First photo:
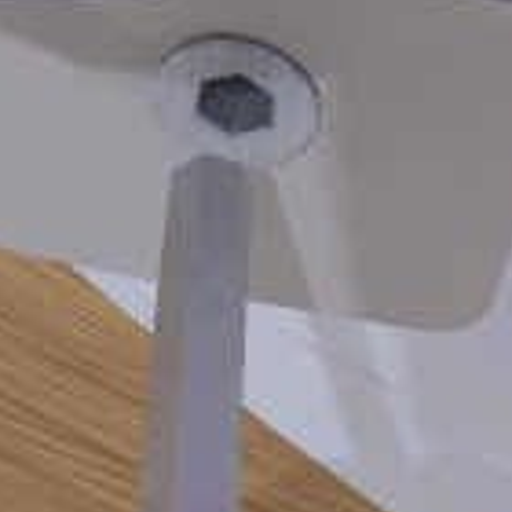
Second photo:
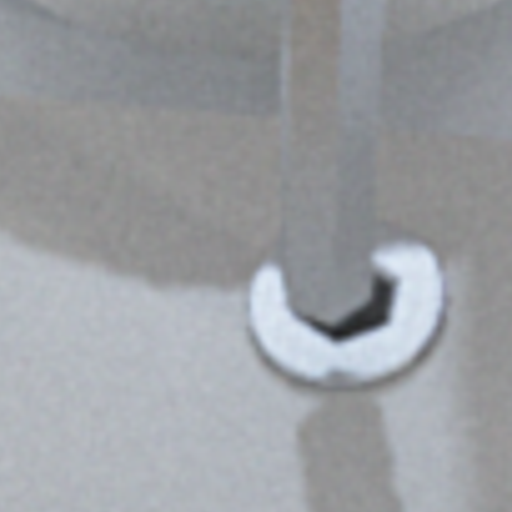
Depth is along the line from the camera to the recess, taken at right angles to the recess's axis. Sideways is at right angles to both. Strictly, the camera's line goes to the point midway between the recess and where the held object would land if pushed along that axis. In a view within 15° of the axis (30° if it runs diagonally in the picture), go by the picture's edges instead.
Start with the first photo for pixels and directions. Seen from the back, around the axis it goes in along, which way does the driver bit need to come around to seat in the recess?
Clockwise

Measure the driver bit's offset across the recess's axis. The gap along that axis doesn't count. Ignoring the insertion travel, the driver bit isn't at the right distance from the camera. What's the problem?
It's too far from the camera.

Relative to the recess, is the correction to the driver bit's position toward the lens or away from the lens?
Toward the lens

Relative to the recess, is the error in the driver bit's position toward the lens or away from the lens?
Away from the lens

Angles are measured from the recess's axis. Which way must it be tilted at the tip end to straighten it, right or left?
right
